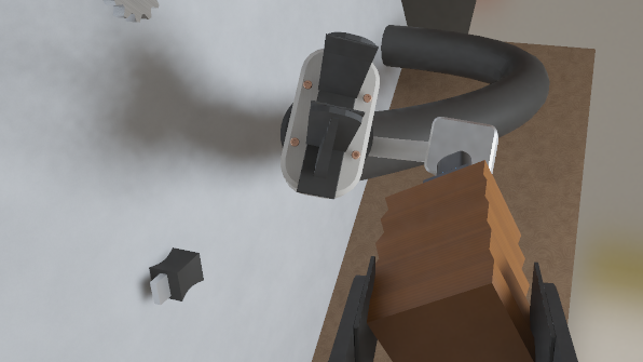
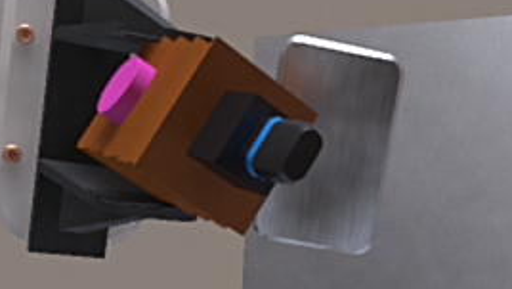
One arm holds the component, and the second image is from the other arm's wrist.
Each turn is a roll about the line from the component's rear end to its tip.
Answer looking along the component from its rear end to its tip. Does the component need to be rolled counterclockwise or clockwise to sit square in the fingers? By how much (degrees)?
clockwise, 25 degrees
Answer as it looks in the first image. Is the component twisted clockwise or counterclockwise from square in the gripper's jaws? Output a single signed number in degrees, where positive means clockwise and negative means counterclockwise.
-25
